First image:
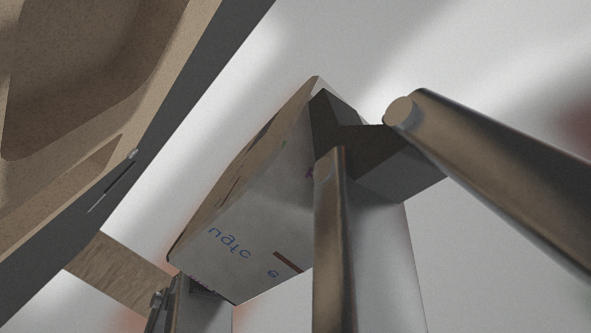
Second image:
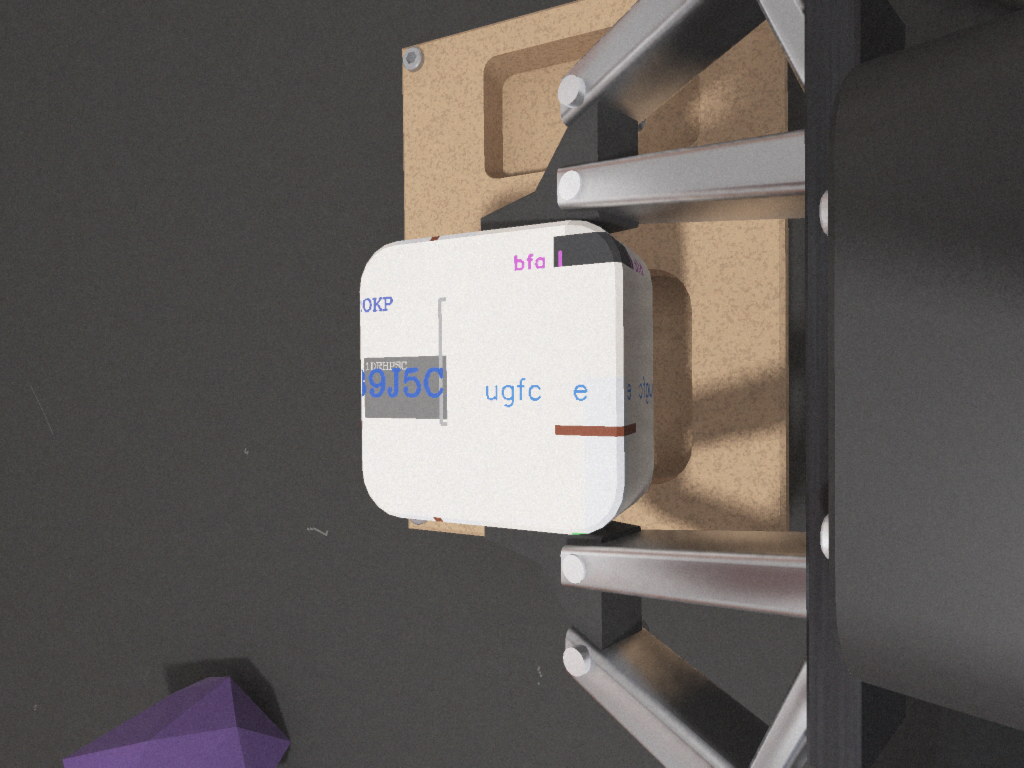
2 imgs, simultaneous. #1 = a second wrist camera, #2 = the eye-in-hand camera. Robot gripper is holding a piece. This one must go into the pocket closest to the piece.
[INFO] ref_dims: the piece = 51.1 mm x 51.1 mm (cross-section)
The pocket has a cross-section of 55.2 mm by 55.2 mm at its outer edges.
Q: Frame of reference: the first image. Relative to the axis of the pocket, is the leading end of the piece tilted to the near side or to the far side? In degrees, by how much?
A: 0.0°
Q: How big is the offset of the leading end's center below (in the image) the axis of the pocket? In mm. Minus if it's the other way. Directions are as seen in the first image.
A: 1.0
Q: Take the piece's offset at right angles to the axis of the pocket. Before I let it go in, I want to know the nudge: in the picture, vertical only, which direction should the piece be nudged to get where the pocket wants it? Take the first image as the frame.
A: Up
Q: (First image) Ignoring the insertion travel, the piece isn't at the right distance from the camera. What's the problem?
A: It's too close to the camera.
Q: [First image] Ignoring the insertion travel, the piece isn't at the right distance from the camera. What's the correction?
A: Move it farther from the camera.
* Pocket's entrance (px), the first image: (115, 52)
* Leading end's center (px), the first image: (243, 160)
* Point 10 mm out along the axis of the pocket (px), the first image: (149, 80)
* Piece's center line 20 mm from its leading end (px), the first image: (296, 204)
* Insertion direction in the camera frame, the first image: [-0.74, -0.63, -0.24]
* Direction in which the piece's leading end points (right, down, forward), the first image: [-0.74, -0.63, -0.24]
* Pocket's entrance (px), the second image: (586, 377)
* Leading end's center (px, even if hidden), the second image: (530, 378)
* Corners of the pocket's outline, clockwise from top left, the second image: (492, 281), (691, 265), (692, 487), (494, 475)
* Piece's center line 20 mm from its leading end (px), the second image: (485, 379)
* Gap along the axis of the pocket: 41.1 mm
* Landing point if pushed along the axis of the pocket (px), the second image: (591, 378)
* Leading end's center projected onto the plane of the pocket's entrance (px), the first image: (111, 54)
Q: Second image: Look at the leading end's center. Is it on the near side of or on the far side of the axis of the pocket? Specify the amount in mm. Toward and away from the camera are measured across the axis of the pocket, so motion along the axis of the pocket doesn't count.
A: Near side, 1.6 mm
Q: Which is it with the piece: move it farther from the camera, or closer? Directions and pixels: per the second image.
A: Move it farther from the camera, 1.6 mm.
